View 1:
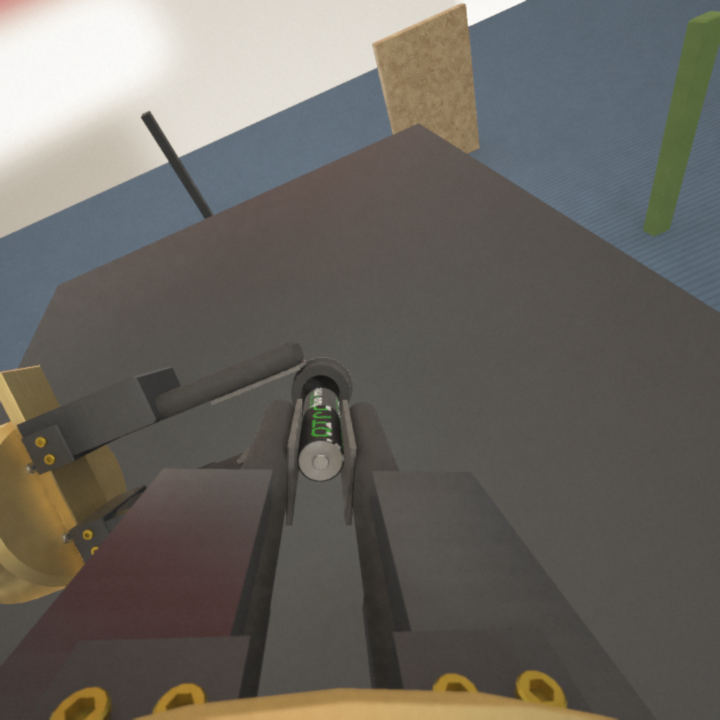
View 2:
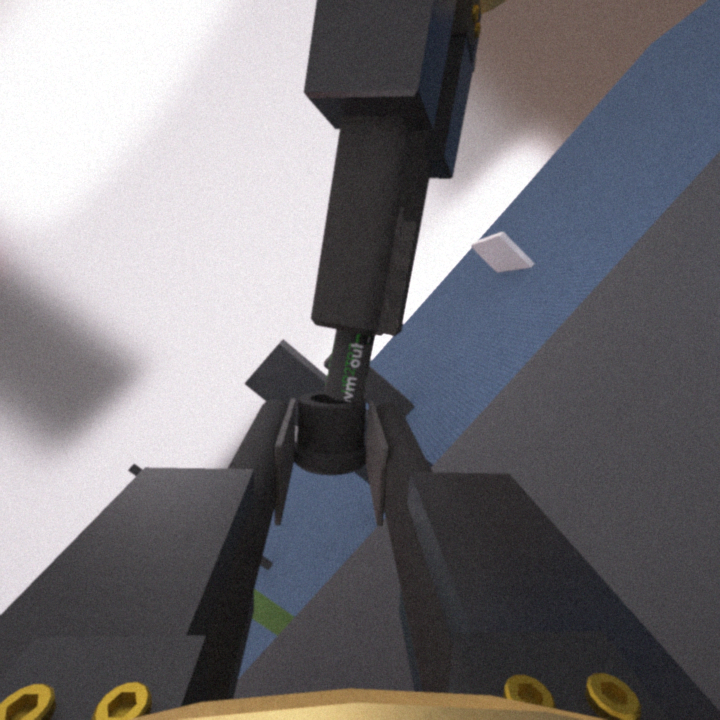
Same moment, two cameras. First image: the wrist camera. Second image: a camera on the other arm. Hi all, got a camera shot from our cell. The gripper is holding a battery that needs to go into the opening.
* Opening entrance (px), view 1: x=320, y=394
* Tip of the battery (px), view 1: x=321, y=404
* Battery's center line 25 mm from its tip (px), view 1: x=321, y=427
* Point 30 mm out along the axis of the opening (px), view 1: x=316, y=409
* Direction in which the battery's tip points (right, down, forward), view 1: [-0.08, -0.23, 0.97]
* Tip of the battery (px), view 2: x=343, y=396
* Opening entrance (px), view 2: x=332, y=398
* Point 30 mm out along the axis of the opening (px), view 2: x=335, y=315
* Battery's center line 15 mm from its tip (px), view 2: x=351, y=356
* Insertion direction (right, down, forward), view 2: [-0.05, 0.99, 0.13]
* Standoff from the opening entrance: 1 mm
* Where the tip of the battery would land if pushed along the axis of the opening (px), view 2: x=343, y=399
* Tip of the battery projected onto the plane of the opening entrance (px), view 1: x=321, y=403

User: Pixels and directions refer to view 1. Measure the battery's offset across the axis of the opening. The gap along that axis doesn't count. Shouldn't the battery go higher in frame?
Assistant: Yes

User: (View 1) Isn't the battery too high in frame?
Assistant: No

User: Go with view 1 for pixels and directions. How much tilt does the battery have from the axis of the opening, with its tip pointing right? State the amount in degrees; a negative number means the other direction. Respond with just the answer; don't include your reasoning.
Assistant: -2

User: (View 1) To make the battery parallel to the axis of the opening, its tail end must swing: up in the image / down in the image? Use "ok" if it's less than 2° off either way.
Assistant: Up

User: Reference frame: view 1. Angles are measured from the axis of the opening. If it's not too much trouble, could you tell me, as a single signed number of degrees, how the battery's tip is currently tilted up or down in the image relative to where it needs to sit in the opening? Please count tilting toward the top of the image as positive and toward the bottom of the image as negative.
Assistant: +8°

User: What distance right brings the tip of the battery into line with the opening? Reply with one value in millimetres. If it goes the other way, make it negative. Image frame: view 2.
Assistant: -4

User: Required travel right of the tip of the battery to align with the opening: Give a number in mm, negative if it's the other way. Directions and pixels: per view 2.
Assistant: -4
